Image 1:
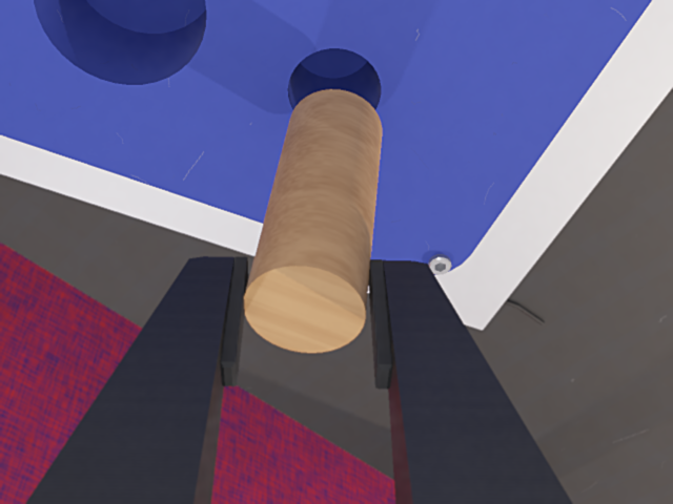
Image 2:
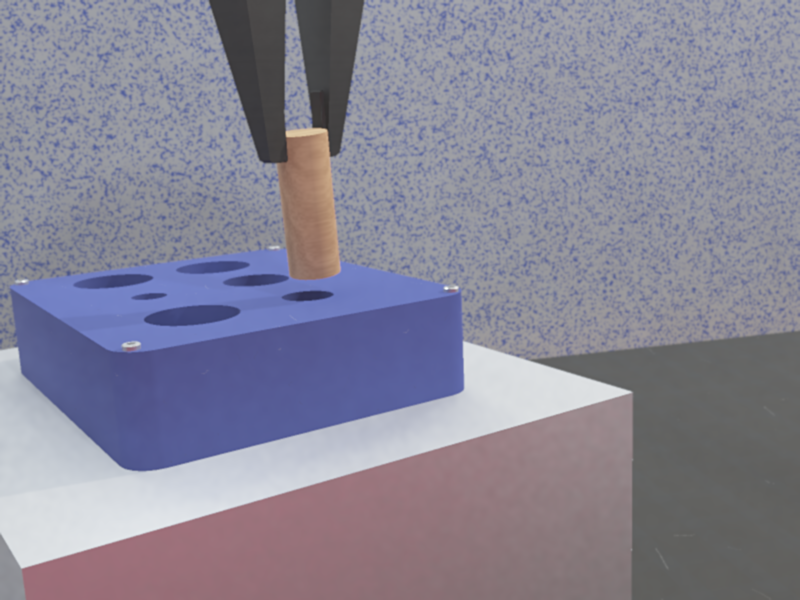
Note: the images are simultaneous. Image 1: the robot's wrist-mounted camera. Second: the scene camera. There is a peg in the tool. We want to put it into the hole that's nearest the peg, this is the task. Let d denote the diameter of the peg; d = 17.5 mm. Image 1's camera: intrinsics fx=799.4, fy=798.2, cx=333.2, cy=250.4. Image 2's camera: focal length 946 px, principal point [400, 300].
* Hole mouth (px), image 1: [334, 91]
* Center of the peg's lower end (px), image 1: [335, 130]
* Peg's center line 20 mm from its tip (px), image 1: [324, 195]
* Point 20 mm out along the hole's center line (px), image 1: [335, 147]
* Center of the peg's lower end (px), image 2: [314, 272]
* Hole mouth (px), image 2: [307, 295]
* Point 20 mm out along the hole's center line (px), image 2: [304, 238]
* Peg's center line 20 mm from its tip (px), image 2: [308, 215]
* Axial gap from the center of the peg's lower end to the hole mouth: 8.3 mm
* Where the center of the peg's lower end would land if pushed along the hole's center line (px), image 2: [316, 296]
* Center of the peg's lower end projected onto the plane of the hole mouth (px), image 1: [334, 108]

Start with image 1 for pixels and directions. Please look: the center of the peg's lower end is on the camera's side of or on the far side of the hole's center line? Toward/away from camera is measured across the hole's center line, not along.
Far side

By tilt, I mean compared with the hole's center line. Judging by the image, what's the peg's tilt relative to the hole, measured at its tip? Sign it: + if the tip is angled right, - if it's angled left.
6°

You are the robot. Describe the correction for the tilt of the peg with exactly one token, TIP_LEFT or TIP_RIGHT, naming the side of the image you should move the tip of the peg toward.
TIP_LEFT

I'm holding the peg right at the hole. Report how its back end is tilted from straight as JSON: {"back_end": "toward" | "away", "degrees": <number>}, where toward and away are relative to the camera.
{"back_end": "away", "degrees": 2}

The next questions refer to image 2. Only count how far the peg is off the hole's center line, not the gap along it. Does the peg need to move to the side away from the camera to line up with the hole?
Yes
